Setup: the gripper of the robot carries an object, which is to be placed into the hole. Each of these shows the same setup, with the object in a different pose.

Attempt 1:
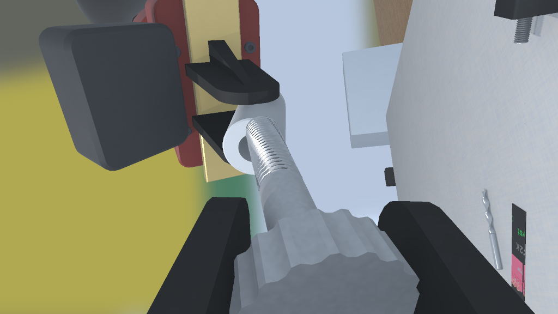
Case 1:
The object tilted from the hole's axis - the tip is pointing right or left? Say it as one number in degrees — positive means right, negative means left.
-11

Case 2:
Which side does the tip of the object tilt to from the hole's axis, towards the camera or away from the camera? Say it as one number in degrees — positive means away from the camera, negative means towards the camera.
3
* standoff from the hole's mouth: 5.7 mm

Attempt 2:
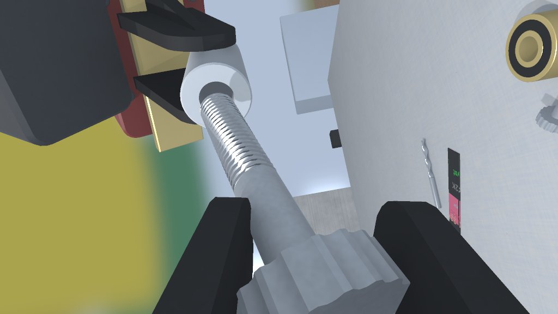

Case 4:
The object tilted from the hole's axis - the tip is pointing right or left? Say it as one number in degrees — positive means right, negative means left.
-13

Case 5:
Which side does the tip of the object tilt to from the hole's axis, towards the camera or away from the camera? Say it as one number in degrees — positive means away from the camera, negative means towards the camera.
-5
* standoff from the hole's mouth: 6.2 mm

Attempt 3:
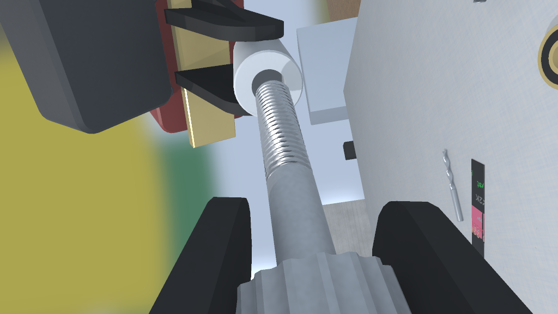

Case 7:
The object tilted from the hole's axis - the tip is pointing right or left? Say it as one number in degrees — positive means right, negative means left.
4

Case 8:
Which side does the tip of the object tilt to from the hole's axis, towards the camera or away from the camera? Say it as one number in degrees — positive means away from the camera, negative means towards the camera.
-11
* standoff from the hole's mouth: 6.6 mm
